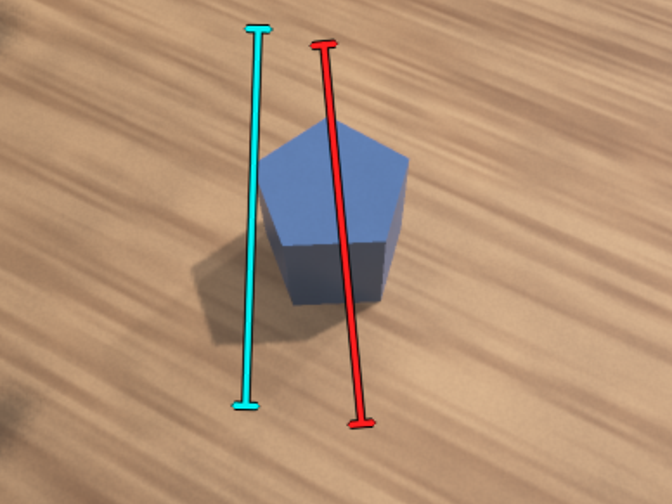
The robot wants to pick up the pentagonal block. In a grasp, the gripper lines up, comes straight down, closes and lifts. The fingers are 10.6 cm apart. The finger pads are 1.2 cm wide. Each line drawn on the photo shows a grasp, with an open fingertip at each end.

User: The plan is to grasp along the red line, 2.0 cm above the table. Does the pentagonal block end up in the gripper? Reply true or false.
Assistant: true
